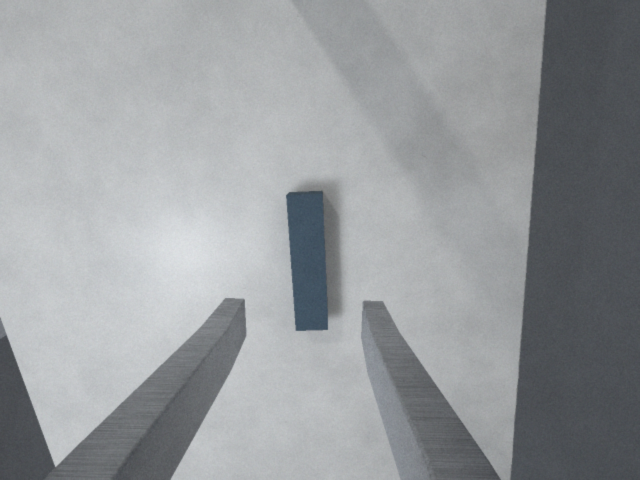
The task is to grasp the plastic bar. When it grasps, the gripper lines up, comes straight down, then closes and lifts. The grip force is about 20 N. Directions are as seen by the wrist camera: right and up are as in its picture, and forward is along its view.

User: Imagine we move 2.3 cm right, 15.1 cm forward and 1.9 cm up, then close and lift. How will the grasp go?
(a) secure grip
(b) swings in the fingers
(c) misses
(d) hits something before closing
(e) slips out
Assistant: d

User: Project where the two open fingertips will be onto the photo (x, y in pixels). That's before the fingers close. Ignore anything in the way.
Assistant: (306, 259) and (366, 260)

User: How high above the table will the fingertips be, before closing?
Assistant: 0.5 cm
